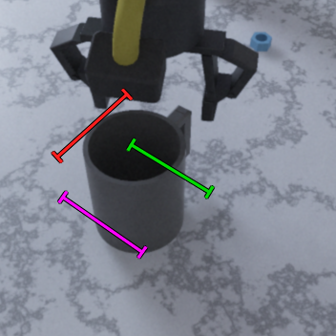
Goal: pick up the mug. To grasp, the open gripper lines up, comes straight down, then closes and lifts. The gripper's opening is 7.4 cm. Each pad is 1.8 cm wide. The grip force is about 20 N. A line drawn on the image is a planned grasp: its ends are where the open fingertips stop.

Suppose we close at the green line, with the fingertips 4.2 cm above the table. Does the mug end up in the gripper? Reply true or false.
false
